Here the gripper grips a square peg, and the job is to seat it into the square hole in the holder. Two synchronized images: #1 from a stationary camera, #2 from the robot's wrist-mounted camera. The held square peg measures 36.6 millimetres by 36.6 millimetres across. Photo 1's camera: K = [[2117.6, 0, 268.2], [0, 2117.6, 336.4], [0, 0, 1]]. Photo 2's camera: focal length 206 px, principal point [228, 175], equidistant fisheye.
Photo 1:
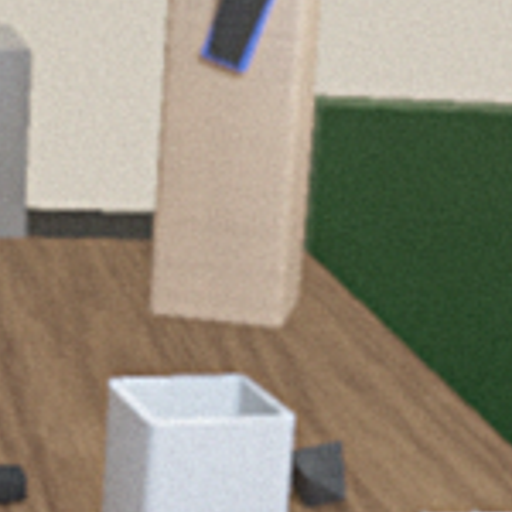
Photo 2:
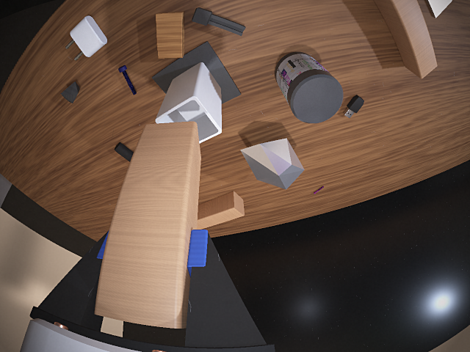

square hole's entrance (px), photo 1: [200, 398]
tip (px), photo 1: [225, 304]
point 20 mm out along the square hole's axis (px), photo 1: [205, 328]
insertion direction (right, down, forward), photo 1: [-0.07, 0.96, 0.25]
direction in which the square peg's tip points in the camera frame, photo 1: [-0.07, 0.96, 0.25]
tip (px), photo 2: [173, 143]
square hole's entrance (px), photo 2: [188, 126]
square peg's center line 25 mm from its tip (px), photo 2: [168, 169]
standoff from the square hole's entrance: 25.5 mm
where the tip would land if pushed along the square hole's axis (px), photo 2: [178, 122]
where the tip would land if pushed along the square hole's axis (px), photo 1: [219, 392]
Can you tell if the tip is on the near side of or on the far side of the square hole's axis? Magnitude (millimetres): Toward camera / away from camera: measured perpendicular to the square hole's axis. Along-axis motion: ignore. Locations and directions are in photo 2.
1.6 mm to the near side
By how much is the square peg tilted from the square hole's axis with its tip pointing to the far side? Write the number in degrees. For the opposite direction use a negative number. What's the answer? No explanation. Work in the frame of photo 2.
0
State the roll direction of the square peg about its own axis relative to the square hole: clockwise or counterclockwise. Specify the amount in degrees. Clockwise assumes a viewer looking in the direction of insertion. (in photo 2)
30 deg clockwise
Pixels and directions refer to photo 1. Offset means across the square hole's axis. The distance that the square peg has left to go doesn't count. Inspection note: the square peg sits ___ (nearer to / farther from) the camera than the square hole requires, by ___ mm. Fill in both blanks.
Farther from, 6.7 mm
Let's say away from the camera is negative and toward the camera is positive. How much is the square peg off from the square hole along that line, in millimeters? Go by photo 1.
-6.7 mm
